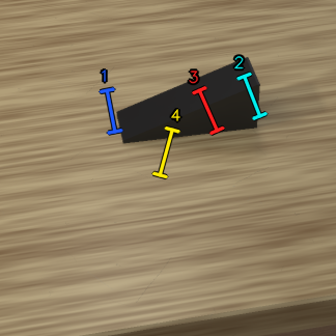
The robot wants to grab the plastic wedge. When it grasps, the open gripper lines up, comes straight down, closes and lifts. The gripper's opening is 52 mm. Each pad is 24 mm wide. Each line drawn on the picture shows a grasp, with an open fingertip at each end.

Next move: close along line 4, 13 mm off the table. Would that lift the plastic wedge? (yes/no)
no
